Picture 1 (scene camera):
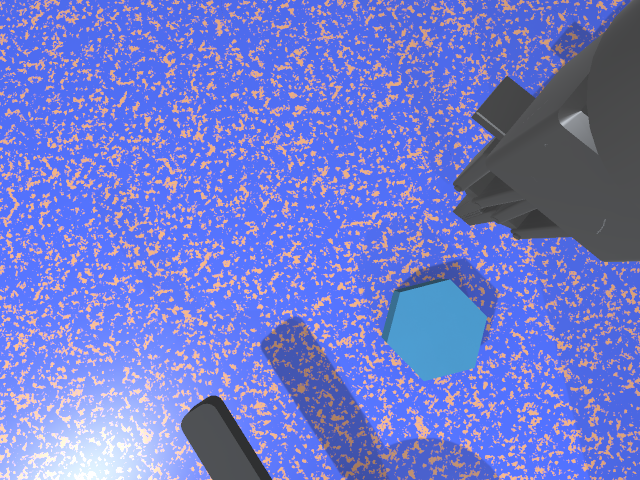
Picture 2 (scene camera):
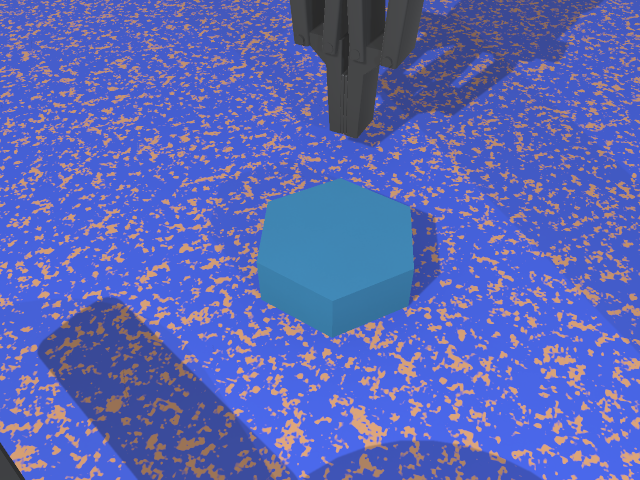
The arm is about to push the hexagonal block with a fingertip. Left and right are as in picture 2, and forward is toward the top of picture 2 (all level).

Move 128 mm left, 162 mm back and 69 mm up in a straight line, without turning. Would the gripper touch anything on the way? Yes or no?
No
